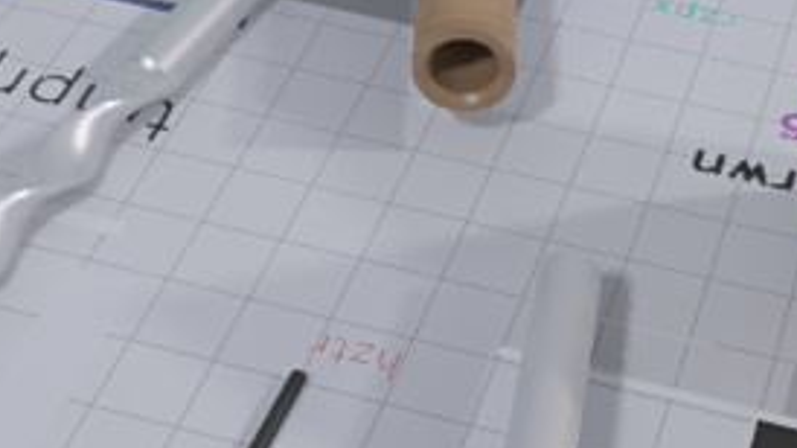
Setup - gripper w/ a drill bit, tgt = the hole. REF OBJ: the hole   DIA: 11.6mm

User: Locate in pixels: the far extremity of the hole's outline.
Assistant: (464, 98)
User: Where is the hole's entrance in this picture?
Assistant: (463, 71)
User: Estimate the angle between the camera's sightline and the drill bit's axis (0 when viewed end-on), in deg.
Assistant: 42°
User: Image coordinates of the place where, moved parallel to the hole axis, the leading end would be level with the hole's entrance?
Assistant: (564, 92)
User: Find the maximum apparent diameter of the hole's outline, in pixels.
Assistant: 70 px
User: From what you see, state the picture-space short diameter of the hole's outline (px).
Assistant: 55 px
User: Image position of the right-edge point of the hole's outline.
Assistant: (498, 71)
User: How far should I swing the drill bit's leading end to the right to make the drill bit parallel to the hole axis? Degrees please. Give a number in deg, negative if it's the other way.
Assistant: -8
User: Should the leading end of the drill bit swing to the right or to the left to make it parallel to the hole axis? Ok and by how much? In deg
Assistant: left, 8°
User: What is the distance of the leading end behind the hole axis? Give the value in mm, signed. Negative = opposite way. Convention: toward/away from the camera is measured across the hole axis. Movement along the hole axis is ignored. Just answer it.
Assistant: 4.3
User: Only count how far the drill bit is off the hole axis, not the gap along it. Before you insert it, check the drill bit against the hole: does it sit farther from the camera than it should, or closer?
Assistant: Farther
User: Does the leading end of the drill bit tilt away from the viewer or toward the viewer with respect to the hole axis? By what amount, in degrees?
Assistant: away, 4°
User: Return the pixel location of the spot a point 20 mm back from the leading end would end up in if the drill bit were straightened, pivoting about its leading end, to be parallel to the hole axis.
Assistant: (574, 370)
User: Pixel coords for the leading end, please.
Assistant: (570, 270)
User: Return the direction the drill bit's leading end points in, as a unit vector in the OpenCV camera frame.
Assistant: [0.11, -0.74, 0.67]
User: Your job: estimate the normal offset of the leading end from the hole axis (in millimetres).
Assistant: 17.4 mm
